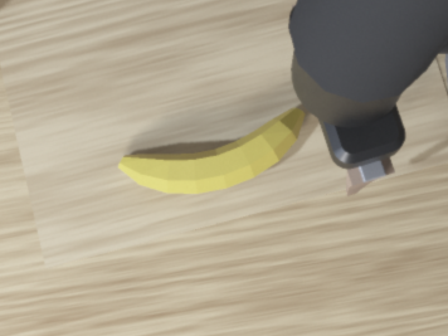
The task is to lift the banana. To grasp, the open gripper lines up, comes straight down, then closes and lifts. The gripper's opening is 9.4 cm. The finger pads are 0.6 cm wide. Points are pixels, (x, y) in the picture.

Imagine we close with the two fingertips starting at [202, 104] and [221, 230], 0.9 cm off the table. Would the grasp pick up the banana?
Yes
